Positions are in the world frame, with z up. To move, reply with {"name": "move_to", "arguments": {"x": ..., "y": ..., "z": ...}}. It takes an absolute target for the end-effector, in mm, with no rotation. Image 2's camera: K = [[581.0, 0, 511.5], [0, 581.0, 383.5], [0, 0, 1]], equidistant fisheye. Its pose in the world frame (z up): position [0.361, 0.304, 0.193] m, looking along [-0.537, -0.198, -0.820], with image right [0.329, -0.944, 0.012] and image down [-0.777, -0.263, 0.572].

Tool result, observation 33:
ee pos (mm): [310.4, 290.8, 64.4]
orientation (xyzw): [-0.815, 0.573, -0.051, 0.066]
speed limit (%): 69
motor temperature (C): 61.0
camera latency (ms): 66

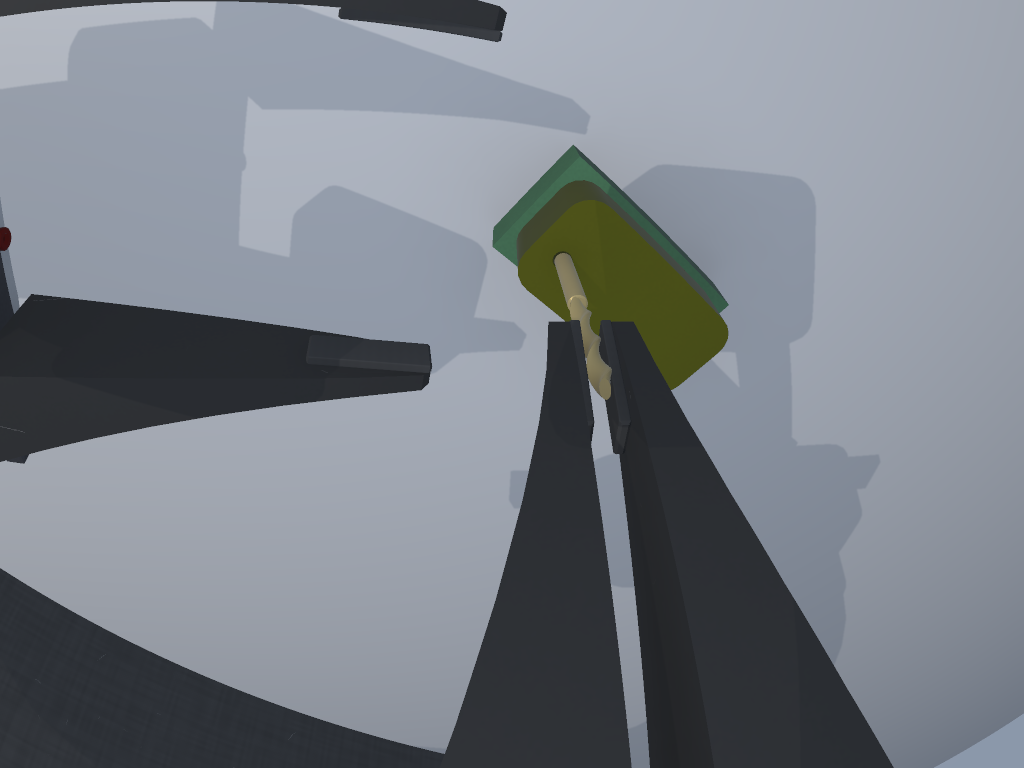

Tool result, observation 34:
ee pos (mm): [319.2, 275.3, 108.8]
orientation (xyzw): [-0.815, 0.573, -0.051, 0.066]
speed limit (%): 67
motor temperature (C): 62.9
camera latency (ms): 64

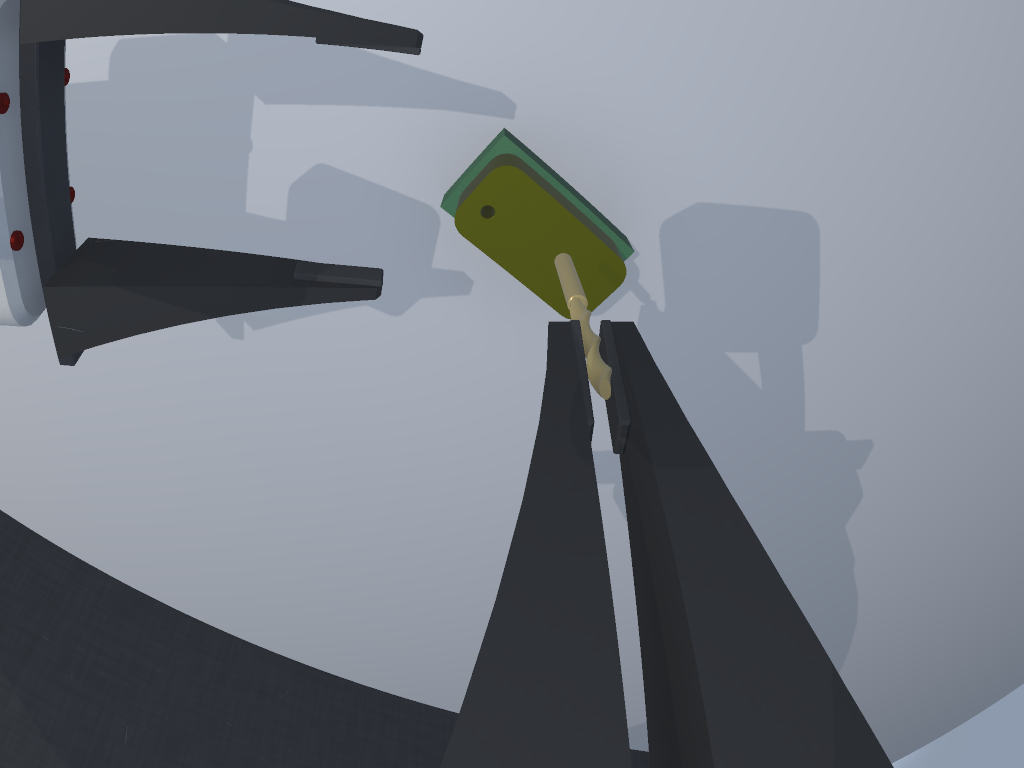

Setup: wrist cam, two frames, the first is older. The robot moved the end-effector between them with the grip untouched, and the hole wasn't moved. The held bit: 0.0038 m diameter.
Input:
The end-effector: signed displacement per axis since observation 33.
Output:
[8.8, -15.5, 44.4]

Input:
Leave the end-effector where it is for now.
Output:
{"name": "move_to", "arguments": {"x": 319.2, "y": 275.3, "z": 108.8}}
